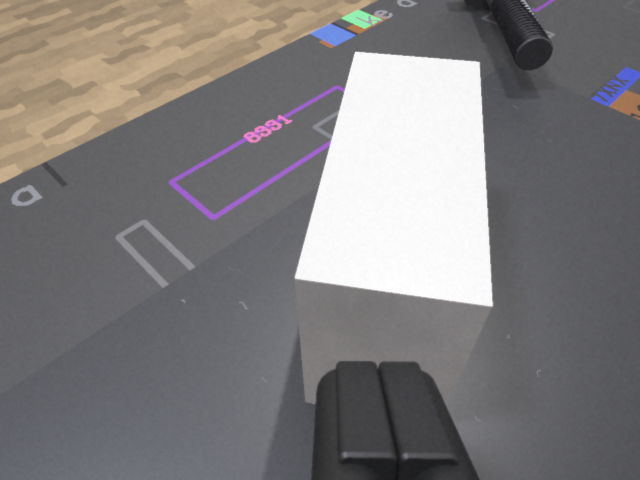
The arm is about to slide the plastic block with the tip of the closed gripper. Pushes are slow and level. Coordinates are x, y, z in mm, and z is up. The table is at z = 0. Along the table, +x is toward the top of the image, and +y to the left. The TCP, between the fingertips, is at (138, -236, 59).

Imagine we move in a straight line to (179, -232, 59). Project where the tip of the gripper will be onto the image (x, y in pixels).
(350, 258)

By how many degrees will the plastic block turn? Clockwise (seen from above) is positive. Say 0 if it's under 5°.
6

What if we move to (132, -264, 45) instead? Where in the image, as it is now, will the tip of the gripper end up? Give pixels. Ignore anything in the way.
(500, 458)

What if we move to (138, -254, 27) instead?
(437, 458)

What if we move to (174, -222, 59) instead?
(311, 272)

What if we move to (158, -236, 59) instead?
(370, 327)
